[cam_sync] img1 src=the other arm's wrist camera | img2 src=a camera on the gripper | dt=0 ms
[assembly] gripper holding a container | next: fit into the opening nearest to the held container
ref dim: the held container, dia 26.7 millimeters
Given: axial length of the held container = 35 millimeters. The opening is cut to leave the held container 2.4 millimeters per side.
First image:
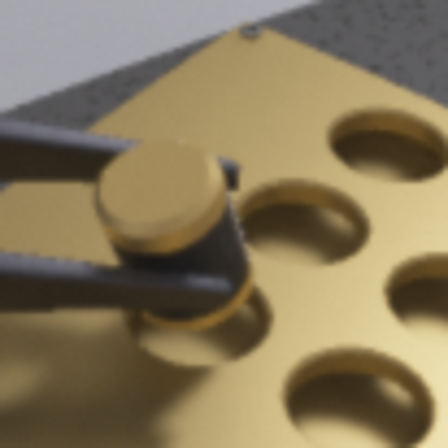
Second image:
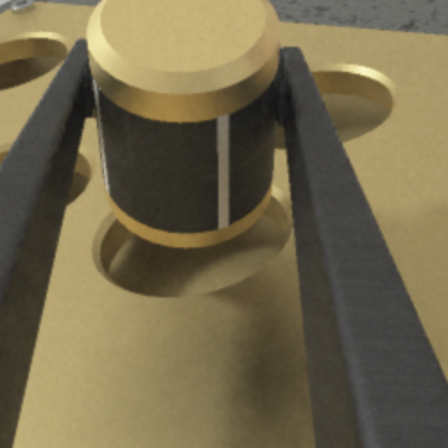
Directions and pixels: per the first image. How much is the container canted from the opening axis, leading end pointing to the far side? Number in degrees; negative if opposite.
+9.9

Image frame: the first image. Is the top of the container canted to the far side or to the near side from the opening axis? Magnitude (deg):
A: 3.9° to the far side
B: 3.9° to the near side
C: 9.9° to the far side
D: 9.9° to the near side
D

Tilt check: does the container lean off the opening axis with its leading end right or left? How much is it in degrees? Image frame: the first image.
16.2° right

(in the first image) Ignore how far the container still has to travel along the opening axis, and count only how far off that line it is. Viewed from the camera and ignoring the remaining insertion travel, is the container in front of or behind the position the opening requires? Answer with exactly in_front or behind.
in_front

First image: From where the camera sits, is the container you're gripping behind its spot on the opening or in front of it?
In front

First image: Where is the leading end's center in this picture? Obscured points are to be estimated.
[196, 287]

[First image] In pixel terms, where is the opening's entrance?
[198, 312]

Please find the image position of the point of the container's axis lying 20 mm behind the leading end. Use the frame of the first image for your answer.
[173, 229]

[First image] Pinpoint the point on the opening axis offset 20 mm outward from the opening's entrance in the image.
[203, 244]

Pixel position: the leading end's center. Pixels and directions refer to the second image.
[188, 187]

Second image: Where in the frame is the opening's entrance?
[191, 228]

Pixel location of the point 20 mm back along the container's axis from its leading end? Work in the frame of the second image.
[185, 97]

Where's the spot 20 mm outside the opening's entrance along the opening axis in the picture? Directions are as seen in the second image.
[167, 123]

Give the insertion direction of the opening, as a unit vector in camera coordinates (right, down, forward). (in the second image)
[0.20, 0.90, 0.38]

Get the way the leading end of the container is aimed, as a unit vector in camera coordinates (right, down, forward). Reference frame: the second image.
[0.04, 0.77, 0.63]

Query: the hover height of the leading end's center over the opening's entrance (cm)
0.85

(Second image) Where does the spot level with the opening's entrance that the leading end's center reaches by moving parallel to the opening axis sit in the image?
[198, 231]

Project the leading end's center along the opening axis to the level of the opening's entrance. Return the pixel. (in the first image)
[193, 316]

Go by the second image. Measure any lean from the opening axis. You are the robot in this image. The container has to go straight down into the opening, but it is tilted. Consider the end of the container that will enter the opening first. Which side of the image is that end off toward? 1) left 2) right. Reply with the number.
1

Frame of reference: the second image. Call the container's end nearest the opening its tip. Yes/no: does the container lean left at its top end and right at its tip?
no

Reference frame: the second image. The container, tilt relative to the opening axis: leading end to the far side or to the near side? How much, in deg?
17.6° to the far side

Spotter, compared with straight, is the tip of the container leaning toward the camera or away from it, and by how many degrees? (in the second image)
Away from the camera, 17.6°

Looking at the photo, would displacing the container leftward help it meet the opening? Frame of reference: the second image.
Yes
